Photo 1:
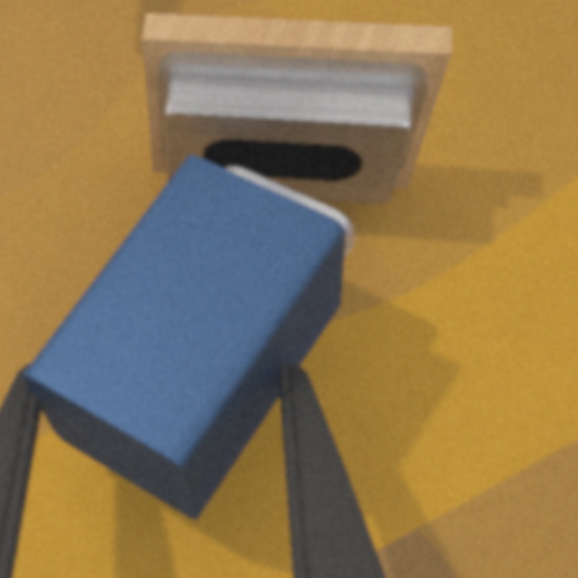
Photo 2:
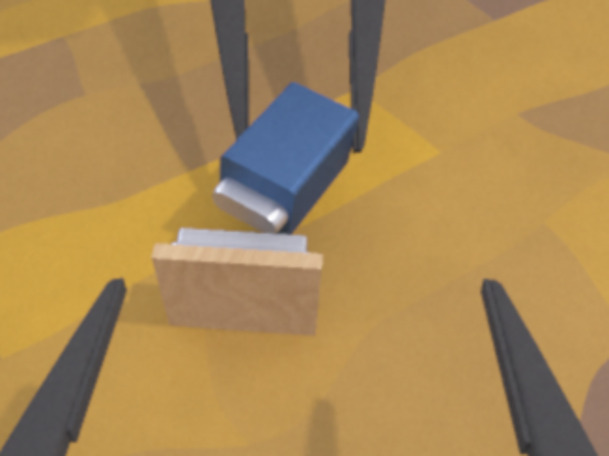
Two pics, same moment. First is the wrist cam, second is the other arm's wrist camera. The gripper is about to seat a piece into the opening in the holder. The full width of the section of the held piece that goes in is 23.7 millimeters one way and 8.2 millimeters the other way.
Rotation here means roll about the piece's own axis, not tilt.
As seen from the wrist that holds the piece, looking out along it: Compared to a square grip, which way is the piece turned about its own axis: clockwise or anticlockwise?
Anticlockwise
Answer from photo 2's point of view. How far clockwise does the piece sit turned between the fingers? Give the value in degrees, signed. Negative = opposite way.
6
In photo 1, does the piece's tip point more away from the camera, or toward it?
Away
